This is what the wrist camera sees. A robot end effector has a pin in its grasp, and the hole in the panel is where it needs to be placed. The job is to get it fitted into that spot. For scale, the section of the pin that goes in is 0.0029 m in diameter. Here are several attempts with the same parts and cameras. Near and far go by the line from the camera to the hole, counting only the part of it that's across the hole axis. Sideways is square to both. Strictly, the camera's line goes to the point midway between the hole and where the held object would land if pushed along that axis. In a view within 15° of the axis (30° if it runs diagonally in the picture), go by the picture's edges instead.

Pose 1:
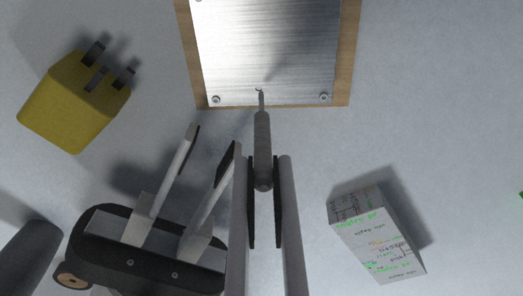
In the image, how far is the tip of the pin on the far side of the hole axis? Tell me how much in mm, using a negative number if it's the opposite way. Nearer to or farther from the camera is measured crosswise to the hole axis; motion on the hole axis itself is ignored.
-2.5
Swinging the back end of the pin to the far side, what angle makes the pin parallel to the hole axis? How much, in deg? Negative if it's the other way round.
0.4
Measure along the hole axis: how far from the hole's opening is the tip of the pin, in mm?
6.2 mm

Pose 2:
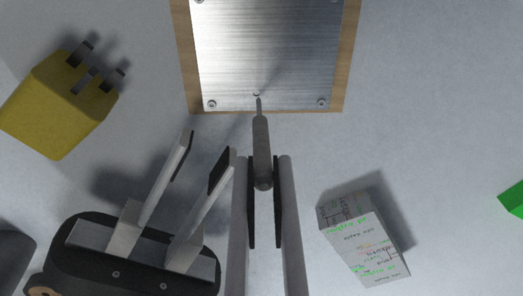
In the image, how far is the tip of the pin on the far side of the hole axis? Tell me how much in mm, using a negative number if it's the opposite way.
1.5
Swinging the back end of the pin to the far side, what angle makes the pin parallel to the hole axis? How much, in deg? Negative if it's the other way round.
3.3
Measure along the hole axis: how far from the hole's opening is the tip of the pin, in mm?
1.6 mm

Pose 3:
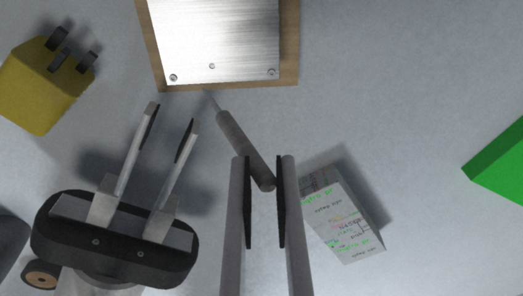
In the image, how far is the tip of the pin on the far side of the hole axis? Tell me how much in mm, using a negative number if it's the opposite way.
-3.2
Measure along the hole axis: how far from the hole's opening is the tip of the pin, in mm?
39.3 mm

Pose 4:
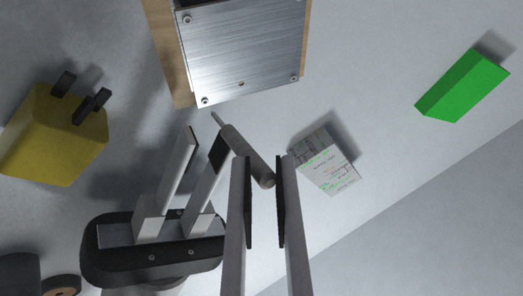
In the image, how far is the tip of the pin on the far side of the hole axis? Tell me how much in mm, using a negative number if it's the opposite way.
-16.6
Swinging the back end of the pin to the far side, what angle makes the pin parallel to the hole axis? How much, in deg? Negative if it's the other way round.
18.3
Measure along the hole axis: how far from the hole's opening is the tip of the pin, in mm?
28.8 mm

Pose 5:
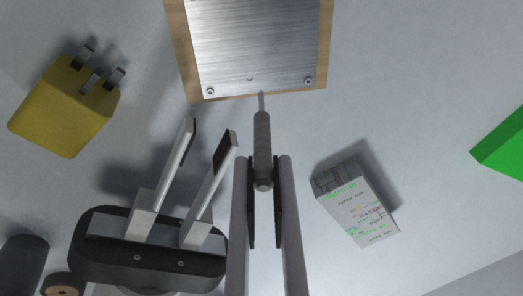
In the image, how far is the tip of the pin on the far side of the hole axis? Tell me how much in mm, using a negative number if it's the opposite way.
-5.1
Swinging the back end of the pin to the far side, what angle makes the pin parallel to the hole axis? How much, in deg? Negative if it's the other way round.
2.3
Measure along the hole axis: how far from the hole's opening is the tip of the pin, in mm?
26.2 mm

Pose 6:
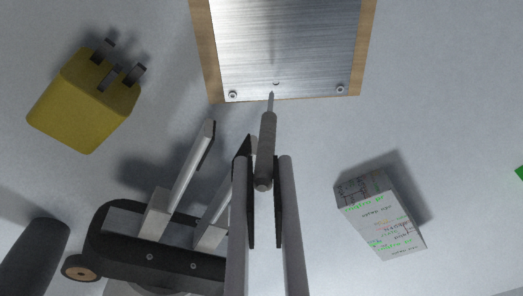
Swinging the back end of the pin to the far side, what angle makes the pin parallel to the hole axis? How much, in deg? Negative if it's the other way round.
4.8
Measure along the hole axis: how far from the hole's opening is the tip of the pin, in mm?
8.9 mm

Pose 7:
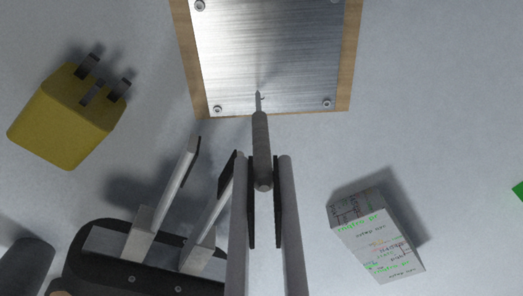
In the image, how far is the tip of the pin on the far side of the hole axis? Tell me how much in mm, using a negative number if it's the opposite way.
-4.9
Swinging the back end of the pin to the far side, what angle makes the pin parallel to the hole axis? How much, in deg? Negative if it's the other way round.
0.1
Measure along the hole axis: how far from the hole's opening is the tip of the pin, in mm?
0.8 mm

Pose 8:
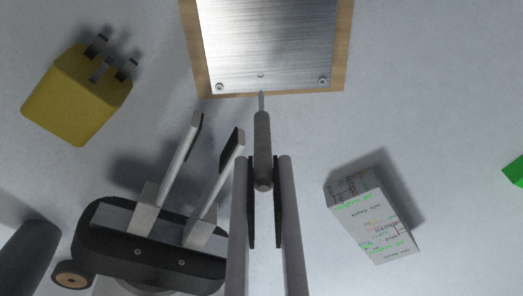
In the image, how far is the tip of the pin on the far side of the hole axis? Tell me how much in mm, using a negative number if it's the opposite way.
0.0
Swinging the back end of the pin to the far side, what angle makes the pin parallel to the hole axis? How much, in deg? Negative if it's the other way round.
0.0
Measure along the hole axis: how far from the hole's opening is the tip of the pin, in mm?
19.5 mm
